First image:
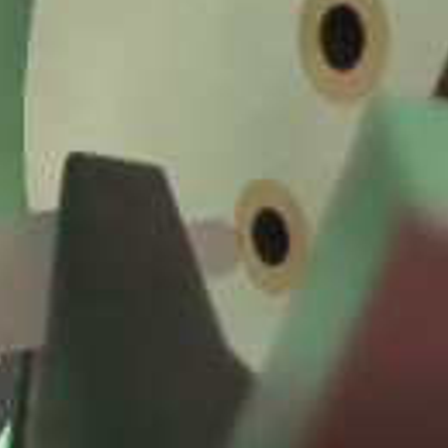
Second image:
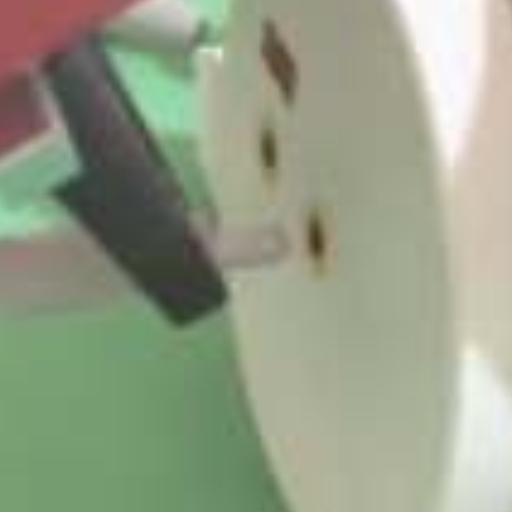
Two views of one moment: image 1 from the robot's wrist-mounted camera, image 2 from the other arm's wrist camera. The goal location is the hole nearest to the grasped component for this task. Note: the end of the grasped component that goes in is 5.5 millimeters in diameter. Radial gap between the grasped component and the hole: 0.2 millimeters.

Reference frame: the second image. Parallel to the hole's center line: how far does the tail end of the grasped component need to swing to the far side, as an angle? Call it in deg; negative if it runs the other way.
-1
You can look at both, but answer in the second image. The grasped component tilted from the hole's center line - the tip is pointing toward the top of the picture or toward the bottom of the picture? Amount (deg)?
1° down
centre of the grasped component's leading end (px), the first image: [229, 245]
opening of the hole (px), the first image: [270, 237]
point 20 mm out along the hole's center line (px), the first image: [96, 271]
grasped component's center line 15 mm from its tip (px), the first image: [97, 268]
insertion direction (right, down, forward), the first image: [0.86, -0.20, 0.47]
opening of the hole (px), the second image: [316, 239]
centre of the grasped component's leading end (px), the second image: [282, 243]
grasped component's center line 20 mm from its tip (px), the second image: [144, 260]
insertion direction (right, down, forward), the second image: [0.96, -0.16, 0.21]
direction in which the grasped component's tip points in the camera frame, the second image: [0.97, -0.15, 0.19]
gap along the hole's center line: 5.0 mm
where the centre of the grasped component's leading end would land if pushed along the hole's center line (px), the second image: [316, 239]
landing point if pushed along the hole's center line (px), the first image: [270, 237]
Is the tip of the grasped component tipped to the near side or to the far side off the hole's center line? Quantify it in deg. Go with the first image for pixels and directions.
1° to the far side
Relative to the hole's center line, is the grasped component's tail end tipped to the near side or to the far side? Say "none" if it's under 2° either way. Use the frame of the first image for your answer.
none
